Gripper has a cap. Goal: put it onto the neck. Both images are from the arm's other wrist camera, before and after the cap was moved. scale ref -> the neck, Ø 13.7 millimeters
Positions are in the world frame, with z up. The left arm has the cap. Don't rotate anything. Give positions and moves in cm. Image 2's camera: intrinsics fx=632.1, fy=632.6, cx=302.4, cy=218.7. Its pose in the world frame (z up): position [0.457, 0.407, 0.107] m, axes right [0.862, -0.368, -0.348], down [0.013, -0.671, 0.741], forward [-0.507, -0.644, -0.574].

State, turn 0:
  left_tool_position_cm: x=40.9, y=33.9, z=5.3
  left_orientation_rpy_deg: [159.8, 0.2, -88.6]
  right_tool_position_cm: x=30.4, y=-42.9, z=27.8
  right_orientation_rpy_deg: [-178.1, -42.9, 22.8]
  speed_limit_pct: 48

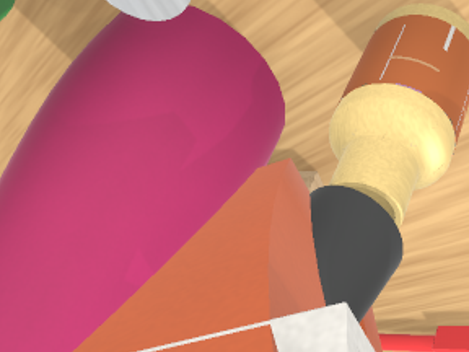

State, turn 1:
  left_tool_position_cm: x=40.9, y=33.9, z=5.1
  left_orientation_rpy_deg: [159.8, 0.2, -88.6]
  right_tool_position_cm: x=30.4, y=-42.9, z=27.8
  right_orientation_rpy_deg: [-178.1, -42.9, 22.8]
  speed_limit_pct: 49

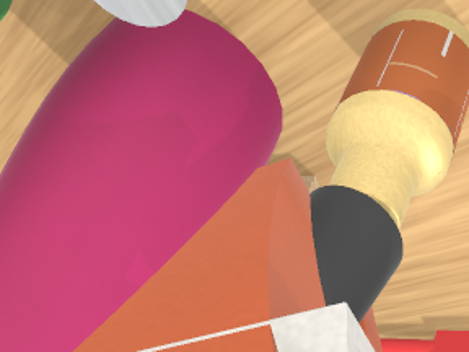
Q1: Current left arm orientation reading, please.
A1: [159.8, 0.2, -88.6]

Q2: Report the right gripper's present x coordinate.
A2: 30.4
